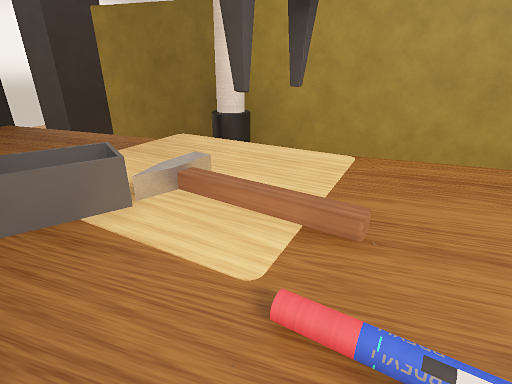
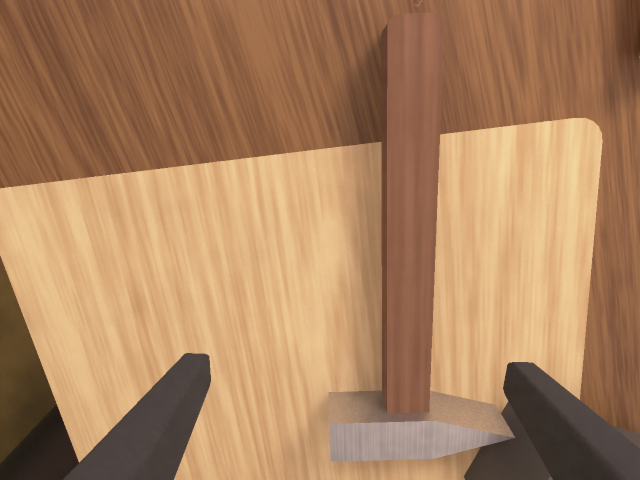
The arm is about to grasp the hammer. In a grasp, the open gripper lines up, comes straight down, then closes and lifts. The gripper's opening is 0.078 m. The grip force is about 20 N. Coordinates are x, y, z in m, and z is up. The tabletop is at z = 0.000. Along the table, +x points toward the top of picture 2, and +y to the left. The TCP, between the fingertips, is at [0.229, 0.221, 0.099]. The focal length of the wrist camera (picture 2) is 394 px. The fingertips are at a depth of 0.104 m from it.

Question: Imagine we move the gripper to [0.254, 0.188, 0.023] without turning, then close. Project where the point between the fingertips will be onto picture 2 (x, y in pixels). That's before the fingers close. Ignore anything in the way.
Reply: [422, 213]

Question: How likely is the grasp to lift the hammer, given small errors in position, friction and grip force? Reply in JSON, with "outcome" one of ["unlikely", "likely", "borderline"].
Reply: {"outcome": "unlikely"}
